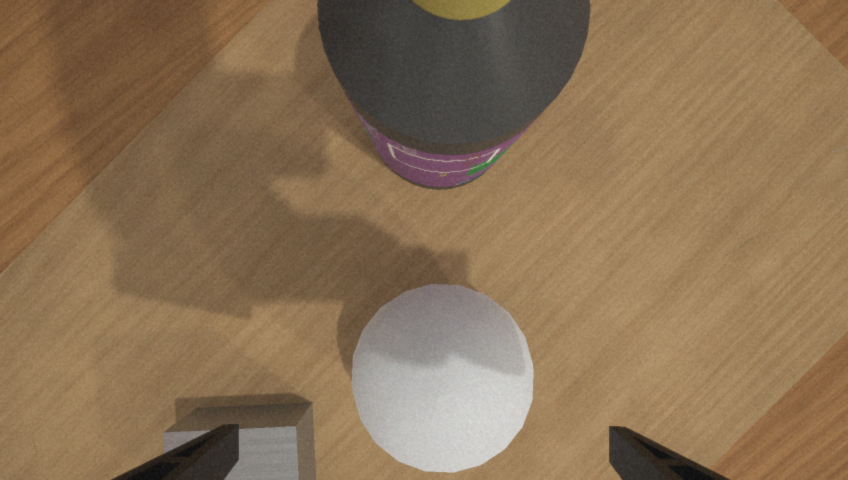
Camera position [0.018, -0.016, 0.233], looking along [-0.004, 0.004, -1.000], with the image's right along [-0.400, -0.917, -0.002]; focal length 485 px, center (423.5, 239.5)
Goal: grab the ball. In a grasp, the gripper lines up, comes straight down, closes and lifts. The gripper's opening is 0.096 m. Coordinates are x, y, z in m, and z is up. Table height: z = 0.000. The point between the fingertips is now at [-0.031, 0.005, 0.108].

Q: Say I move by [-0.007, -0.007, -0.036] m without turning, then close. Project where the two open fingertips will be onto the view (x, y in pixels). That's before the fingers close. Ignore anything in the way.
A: [307, 408] and [594, 409]

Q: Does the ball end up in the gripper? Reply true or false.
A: false
